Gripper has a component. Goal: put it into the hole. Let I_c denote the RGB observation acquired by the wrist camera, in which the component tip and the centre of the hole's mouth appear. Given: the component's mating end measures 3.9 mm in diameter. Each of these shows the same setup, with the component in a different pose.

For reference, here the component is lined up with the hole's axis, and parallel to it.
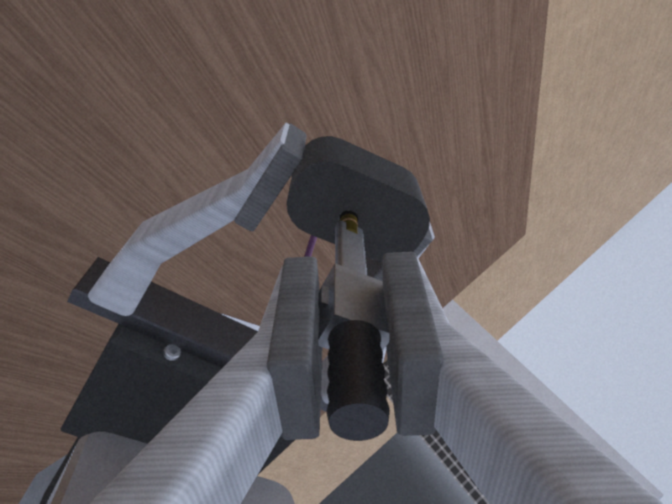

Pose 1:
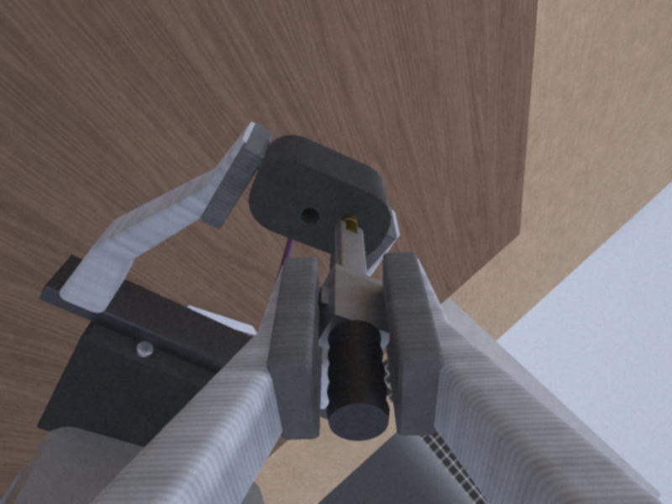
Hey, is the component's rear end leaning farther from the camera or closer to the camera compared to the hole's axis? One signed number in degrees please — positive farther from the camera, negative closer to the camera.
0
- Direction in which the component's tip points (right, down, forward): [0.00, -0.56, 0.83]

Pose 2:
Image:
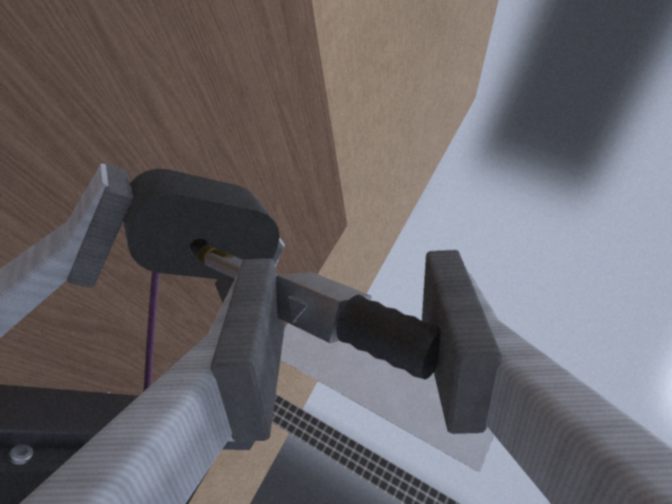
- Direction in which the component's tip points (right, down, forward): [-0.80, -0.28, 0.53]

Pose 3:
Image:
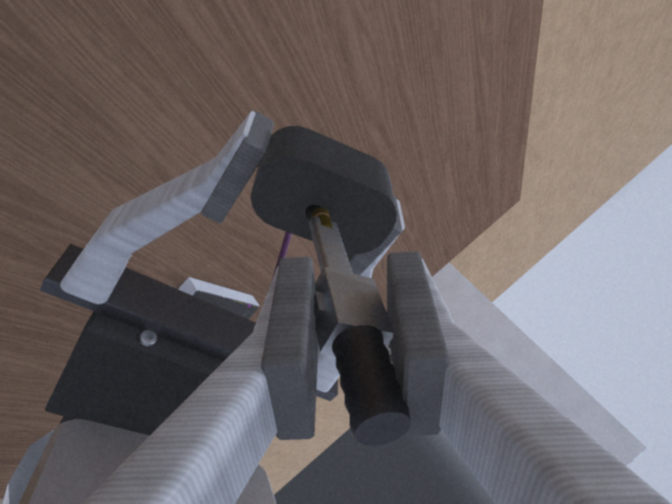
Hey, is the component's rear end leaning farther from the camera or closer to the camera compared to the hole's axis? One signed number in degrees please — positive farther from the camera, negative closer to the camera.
-1
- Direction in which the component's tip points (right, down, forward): [-0.19, -0.61, 0.77]

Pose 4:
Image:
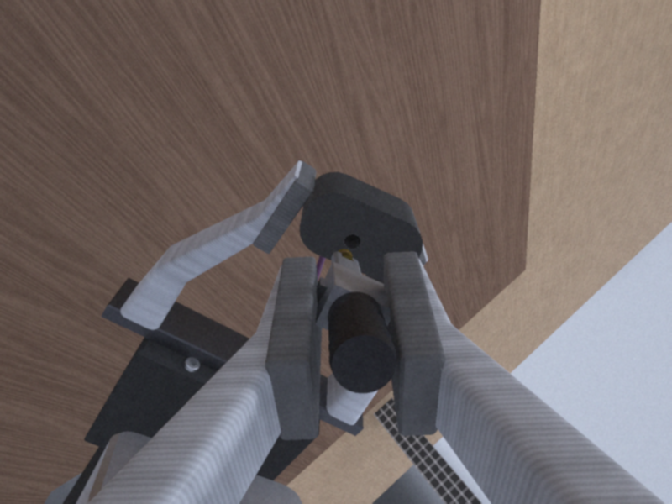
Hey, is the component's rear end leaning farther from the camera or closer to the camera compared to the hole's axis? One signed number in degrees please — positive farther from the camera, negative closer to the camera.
-15
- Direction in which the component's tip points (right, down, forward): [-0.03, -0.24, 0.97]

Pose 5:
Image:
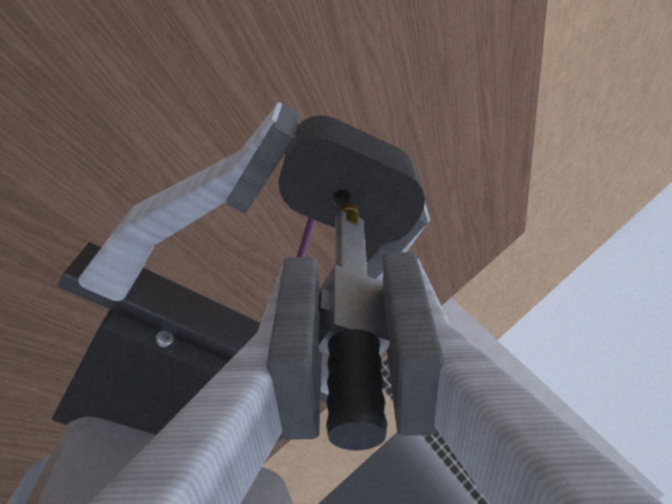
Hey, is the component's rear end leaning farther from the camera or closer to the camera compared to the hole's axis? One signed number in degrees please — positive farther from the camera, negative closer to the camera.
7
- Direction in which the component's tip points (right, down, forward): [0.00, -0.65, 0.76]
